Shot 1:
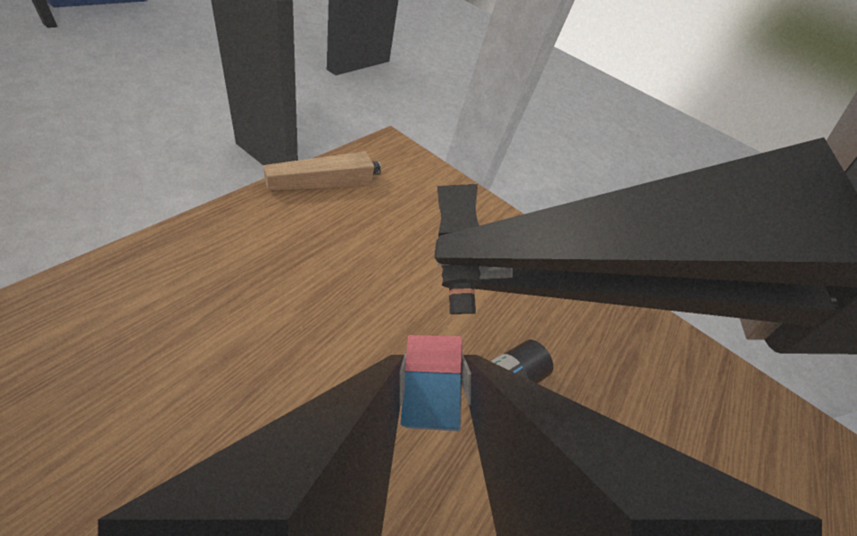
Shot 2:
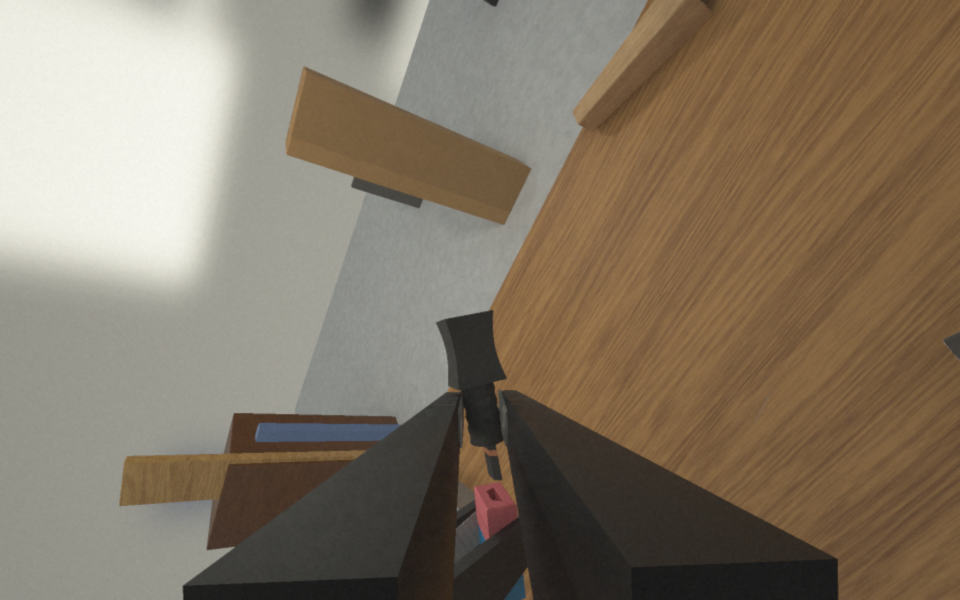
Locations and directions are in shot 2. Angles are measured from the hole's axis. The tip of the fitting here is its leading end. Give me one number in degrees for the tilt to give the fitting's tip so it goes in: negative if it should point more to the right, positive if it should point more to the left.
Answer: +5°

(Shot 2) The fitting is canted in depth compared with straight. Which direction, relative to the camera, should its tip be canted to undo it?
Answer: Away from the camera

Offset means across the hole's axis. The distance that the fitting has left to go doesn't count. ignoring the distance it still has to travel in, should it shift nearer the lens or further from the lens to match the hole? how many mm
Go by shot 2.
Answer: further from the lens, 8 mm

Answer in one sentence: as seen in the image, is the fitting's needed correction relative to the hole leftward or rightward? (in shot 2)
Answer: Its needed correction is leftward.
